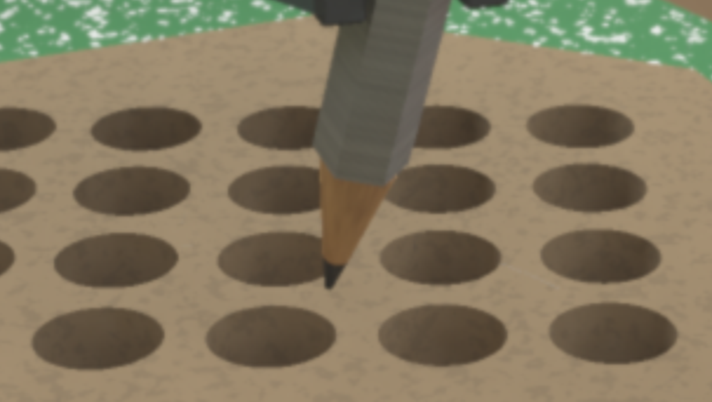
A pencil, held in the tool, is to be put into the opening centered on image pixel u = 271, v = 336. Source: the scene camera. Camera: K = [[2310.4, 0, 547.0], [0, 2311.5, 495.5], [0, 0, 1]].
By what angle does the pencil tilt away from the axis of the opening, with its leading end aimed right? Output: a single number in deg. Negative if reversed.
-11
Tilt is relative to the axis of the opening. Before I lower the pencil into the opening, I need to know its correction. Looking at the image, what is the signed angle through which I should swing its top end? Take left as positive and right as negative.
11°
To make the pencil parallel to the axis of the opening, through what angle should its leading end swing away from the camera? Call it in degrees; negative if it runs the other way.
-17
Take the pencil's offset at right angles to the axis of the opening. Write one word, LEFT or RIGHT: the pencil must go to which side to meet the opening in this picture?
LEFT
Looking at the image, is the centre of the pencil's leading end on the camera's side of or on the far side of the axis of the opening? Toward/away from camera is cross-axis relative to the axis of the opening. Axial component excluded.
far side
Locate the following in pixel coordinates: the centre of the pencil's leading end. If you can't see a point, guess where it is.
(328, 286)
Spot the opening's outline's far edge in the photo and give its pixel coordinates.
(270, 305)
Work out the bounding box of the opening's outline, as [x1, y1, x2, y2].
[205, 305, 336, 368]
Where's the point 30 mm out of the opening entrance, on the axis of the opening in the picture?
(257, 89)
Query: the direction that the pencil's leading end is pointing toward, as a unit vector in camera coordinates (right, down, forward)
[-0.24, 0.65, 0.72]
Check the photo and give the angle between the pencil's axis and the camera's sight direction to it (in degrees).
47
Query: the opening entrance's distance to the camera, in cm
26.5 cm
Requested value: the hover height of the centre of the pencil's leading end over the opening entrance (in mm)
5.3
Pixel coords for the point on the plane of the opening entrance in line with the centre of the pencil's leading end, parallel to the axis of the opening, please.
(330, 327)
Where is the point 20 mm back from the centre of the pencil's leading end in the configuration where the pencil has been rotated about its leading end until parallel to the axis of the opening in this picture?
(322, 122)
